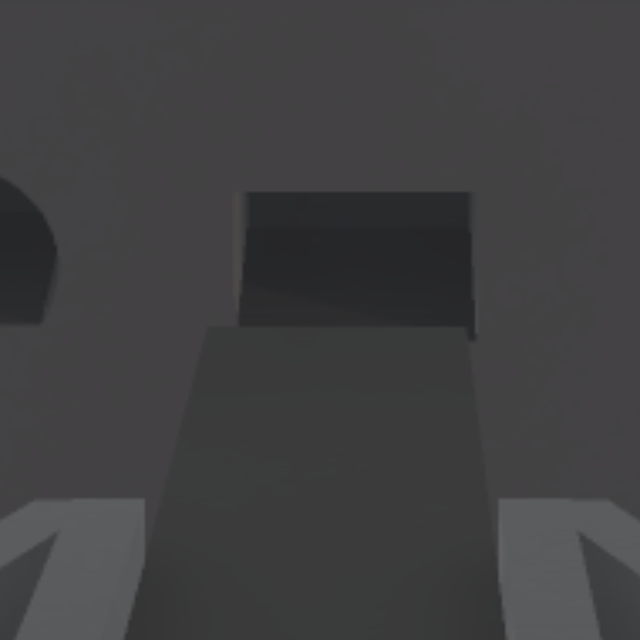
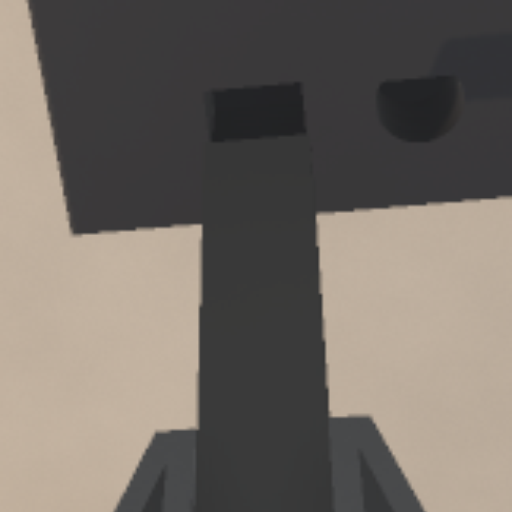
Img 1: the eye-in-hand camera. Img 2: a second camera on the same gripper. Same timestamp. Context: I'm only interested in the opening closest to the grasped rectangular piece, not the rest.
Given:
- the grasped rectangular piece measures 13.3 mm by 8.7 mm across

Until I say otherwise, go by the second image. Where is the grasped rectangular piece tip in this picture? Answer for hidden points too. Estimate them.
[259, 160]
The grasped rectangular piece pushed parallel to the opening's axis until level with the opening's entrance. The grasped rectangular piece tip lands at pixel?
[260, 113]
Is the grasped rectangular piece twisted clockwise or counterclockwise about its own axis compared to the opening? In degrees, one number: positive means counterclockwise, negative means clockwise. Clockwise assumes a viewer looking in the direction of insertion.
0
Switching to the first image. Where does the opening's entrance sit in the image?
[355, 266]
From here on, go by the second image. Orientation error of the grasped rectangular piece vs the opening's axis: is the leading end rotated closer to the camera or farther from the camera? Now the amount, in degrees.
closer, 15 degrees
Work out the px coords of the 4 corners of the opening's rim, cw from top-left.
[202, 91], [301, 82], [307, 142], [210, 150]
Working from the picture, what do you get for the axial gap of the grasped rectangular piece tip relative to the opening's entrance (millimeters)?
15.9 mm
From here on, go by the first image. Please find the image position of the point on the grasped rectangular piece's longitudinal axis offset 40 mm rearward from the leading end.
[323, 622]
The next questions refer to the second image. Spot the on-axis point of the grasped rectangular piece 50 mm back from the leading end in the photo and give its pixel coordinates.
[267, 475]
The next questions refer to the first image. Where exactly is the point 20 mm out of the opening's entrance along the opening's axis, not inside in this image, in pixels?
[350, 440]
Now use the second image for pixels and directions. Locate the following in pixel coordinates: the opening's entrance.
[255, 117]
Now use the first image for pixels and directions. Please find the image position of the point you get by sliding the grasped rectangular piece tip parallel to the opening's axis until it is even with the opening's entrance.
[341, 274]
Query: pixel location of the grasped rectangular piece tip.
[337, 409]
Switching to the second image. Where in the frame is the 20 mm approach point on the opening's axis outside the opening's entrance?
[253, 177]
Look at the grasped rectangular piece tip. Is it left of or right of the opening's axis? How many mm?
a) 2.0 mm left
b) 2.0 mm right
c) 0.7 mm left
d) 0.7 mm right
d
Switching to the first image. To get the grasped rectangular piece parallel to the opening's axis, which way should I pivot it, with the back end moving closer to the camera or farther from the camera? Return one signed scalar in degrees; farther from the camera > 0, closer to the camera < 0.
15
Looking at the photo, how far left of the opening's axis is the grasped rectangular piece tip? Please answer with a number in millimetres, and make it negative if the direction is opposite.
0.7
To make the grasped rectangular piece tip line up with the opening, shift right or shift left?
right
